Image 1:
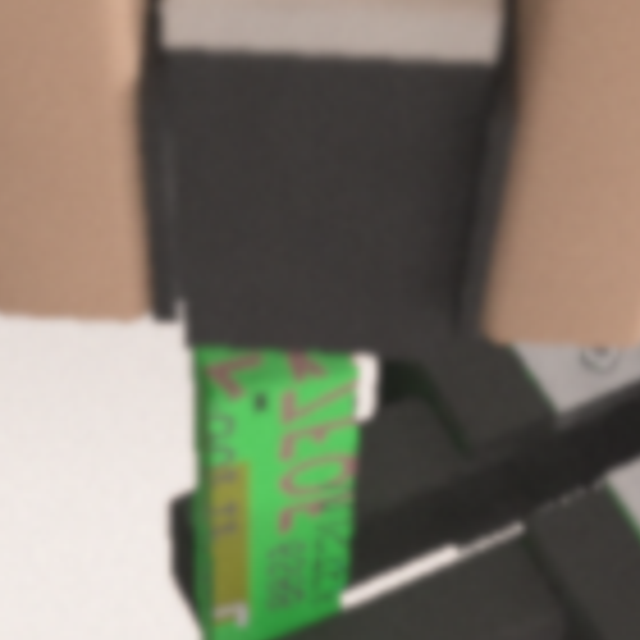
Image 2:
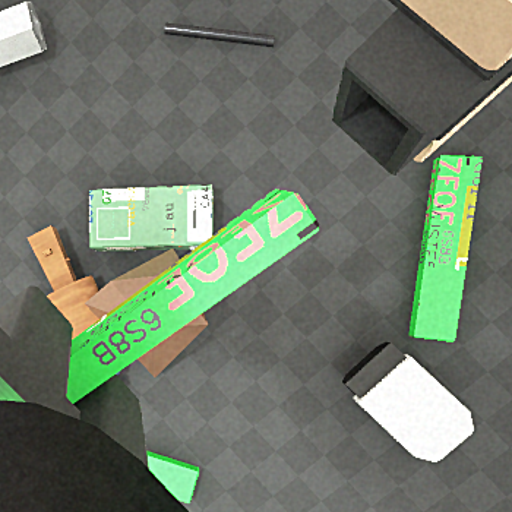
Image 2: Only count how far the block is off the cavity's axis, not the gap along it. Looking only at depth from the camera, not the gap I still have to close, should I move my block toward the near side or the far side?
Toward the near side.

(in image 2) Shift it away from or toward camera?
Toward

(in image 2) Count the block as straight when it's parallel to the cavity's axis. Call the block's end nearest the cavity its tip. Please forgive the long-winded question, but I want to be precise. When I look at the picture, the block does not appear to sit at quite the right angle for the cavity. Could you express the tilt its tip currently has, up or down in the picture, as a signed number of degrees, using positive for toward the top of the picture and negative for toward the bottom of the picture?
-8°

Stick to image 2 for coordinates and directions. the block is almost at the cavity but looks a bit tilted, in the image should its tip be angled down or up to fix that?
its tip should be angled up.

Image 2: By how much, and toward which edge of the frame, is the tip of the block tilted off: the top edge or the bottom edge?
8° toward the bottom edge

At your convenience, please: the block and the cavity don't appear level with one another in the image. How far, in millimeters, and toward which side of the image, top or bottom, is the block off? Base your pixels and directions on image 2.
Toward the bottom, 1.5 mm

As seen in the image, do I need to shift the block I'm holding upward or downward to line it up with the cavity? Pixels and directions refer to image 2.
upward
